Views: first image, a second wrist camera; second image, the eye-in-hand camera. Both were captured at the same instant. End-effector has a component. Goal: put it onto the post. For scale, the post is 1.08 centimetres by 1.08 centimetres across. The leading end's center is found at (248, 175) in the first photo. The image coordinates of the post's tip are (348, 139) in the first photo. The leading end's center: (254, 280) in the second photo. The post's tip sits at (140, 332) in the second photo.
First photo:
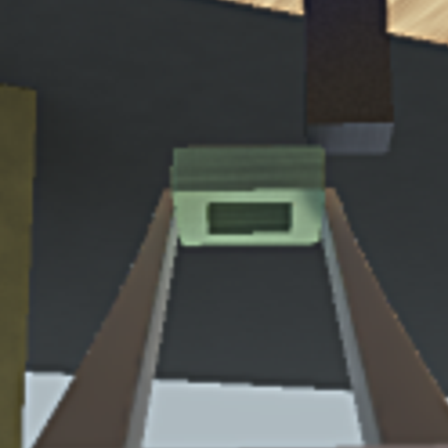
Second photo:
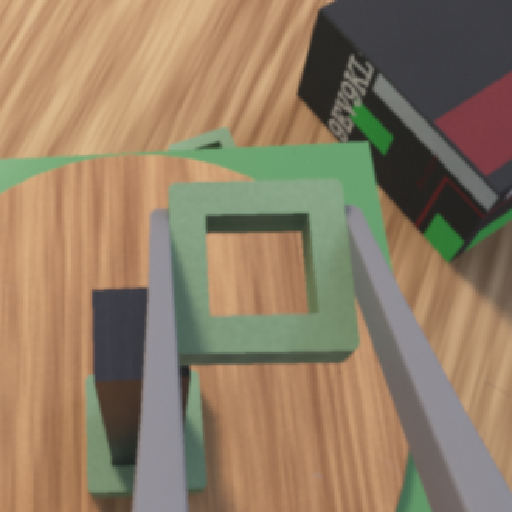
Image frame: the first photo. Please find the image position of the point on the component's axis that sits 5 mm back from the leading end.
(249, 210)
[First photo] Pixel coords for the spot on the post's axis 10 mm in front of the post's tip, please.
(351, 212)
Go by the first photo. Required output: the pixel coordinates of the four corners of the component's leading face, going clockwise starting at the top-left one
(172, 146), (324, 144), (317, 201), (181, 203)
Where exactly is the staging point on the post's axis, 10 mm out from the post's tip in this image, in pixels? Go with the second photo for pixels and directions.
(138, 302)
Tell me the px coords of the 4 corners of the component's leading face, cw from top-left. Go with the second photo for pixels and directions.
(167, 203), (331, 199), (349, 363), (172, 366)
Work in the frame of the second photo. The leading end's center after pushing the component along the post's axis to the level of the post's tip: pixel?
(252, 290)
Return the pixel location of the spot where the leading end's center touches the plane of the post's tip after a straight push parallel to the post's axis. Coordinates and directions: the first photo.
(248, 153)
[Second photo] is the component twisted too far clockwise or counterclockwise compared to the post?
clockwise
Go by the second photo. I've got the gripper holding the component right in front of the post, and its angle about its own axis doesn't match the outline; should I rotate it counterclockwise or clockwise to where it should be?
Rotate it 1.7° counterclockwise.
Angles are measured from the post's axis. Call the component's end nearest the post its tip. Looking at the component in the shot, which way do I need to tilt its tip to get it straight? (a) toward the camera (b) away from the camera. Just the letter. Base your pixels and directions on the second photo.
a
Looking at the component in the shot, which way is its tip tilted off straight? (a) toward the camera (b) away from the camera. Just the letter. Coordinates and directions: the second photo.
b
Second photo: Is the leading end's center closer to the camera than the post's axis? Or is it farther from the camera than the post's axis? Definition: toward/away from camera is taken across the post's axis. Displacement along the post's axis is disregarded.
Farther
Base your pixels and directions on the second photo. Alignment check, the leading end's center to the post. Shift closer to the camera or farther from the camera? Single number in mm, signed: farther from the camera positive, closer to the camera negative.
-7
